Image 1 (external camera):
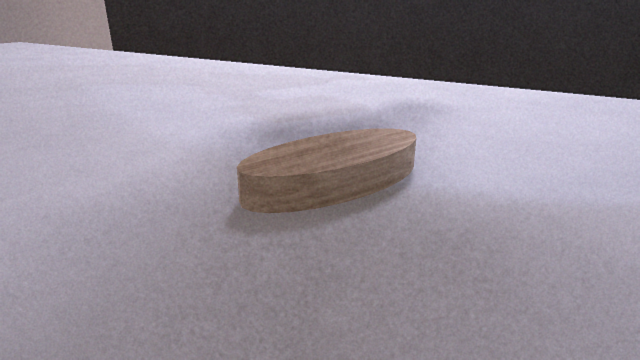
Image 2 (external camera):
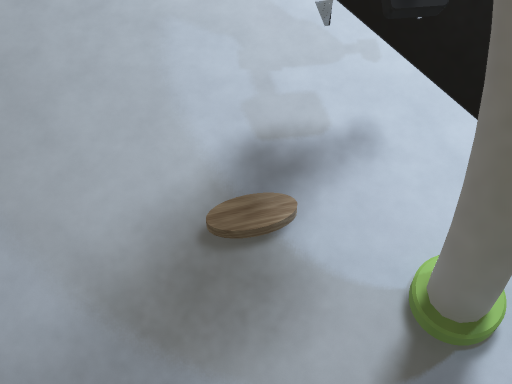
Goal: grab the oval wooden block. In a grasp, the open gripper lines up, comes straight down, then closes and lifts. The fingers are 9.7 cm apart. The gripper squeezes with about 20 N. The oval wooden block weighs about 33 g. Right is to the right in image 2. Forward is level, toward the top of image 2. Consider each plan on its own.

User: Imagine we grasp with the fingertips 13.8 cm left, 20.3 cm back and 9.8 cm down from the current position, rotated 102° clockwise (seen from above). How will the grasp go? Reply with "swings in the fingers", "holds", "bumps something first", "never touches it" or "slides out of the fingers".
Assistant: holds

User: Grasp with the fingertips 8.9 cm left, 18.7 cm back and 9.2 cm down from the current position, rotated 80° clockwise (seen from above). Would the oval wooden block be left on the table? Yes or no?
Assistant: Yes

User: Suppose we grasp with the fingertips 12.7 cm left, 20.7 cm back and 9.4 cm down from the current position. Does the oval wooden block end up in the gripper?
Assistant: No.

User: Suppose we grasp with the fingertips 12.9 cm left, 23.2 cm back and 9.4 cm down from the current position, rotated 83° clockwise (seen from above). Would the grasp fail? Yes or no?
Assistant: Yes

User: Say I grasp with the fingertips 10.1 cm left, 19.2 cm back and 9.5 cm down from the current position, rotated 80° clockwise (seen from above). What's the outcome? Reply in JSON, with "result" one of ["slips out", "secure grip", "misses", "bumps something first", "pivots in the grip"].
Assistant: {"result": "secure grip"}

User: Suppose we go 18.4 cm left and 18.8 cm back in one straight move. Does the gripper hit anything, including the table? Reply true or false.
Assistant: false

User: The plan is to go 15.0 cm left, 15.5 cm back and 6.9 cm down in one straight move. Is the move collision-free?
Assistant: Yes.

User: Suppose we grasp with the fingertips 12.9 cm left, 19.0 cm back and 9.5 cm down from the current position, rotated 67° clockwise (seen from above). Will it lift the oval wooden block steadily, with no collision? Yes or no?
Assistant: Yes

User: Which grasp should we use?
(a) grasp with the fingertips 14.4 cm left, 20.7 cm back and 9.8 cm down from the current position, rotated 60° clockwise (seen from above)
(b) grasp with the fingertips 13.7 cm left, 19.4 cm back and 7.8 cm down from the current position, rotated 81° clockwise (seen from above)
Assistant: (a)

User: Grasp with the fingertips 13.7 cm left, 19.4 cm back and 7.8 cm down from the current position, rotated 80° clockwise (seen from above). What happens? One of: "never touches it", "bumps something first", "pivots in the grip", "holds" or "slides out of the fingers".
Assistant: never touches it

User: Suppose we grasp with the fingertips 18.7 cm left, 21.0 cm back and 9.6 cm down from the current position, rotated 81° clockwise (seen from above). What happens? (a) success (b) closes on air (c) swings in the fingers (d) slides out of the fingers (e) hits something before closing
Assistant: d

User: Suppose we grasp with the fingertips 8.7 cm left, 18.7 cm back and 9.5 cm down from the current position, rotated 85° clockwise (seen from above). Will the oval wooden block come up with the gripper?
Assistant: No.
